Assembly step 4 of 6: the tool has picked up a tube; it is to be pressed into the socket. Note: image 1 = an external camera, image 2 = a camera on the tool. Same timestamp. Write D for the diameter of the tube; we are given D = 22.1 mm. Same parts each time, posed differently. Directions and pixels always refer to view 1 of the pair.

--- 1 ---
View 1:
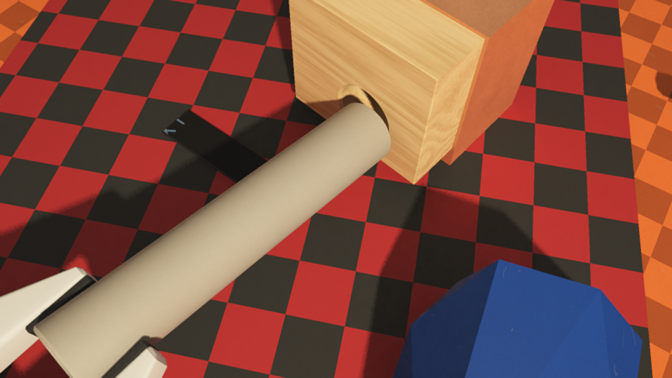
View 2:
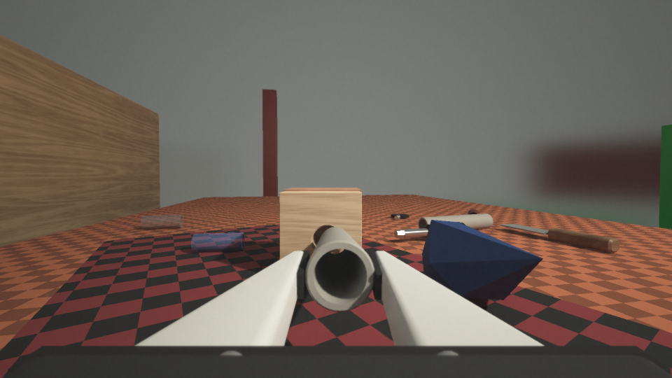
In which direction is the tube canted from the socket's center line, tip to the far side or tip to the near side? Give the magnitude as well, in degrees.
Far side, 8°
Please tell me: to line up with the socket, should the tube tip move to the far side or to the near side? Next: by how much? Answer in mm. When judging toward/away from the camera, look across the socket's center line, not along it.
Far side, 3 mm
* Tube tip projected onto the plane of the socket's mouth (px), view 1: (376, 122)
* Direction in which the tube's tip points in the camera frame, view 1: [0.66, -0.54, 0.52]

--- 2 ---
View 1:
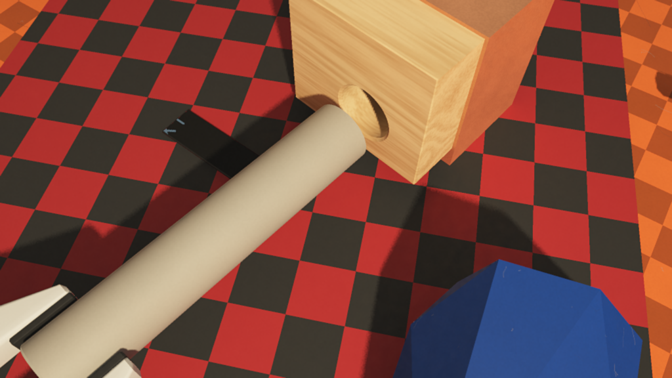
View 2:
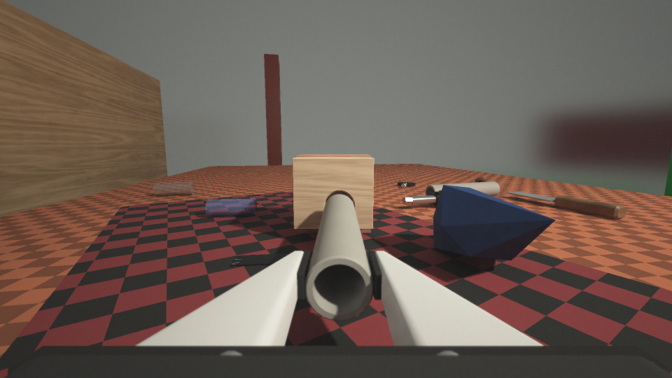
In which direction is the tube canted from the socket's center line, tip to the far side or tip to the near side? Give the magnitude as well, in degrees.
0°
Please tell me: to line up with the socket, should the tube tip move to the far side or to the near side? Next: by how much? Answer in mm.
0 mm
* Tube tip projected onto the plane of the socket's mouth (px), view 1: (362, 113)
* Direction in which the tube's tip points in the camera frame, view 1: [0.68, -0.61, 0.40]
